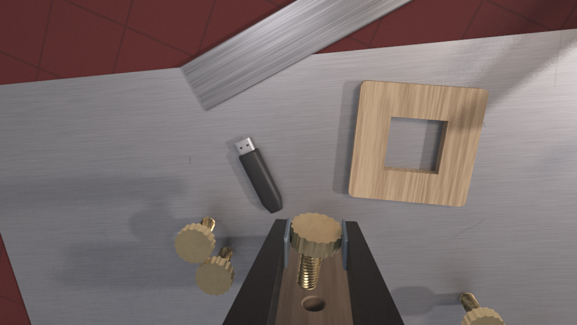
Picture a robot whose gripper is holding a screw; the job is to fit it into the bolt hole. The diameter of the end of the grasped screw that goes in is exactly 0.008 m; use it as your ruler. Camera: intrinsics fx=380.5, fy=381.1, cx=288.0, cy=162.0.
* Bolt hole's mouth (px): (313, 303)
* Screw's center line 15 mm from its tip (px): (312, 252)
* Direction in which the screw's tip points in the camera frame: [-0.13, 0.90, 0.41]
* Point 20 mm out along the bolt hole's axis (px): (314, 259)
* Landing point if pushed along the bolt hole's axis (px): (306, 307)
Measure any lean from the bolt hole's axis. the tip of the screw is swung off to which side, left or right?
left
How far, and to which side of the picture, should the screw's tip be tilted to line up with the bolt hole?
8.1° to the right
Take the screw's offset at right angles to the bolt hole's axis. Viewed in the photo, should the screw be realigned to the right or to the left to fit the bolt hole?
Right
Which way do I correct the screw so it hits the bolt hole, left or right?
right
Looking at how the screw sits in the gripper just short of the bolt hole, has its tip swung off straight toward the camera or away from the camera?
Its tip has swung 7.2° away from the camera.
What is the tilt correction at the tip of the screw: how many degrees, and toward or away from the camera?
7.2° toward the camera
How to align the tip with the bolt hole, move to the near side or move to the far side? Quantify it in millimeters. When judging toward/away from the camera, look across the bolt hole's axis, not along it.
3 mm to the far side
